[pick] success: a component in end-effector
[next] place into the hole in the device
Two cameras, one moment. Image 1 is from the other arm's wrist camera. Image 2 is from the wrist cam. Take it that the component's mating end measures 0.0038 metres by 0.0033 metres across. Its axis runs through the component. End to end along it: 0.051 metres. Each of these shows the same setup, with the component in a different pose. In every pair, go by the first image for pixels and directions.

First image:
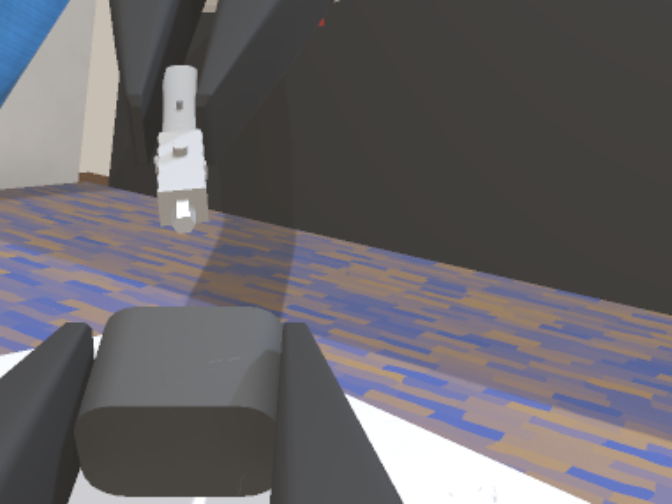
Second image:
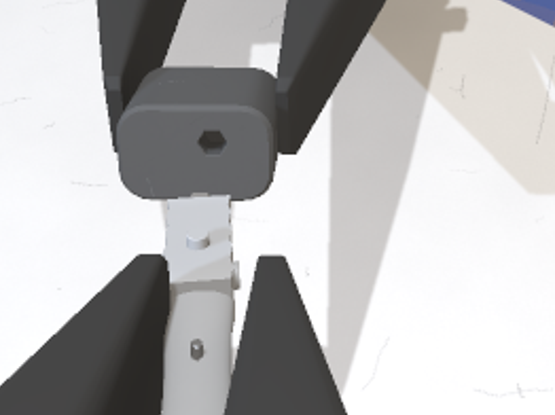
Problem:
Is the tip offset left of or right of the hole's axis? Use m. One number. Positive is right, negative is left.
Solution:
-0.0021
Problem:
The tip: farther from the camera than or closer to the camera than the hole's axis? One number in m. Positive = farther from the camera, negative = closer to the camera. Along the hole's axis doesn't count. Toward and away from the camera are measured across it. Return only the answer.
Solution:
-0.0012
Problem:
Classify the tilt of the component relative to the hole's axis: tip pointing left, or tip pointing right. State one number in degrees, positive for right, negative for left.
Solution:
8.8
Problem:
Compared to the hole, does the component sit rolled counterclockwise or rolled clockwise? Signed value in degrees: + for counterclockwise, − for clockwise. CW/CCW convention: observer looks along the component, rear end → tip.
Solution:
0.0
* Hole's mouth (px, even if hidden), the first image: (175, 336)
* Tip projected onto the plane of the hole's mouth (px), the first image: (161, 327)
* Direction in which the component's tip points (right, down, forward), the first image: [0.16, 0.48, -0.86]
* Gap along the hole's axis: 0.0213 m

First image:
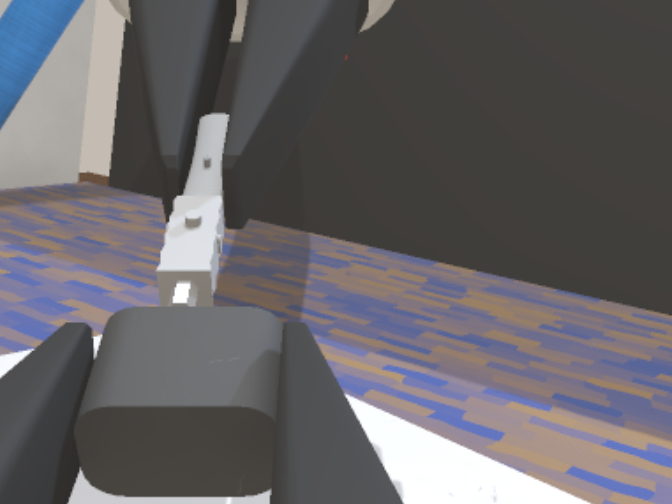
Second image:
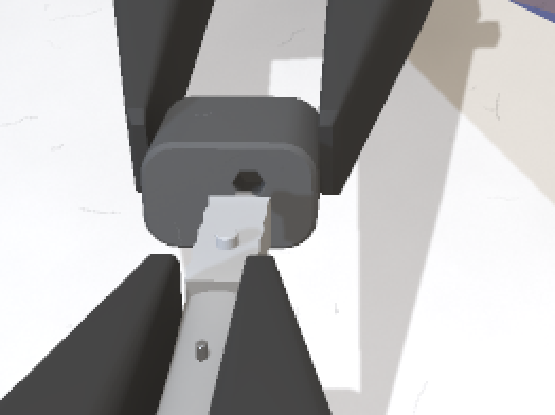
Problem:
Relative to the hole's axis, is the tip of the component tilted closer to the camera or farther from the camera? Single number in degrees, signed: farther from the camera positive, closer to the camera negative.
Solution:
-0.1
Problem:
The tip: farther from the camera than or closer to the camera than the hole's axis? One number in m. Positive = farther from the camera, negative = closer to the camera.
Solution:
0.0001
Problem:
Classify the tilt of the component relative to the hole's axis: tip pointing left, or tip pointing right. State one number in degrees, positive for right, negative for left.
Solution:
0.0
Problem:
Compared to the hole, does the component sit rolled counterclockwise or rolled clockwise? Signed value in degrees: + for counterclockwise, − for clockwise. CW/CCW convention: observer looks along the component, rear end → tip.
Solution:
0.0
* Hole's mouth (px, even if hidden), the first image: (175, 336)
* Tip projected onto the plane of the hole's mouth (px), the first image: (175, 336)
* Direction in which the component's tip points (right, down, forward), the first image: [0.00, 0.48, -0.88]
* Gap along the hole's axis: 0.0046 m
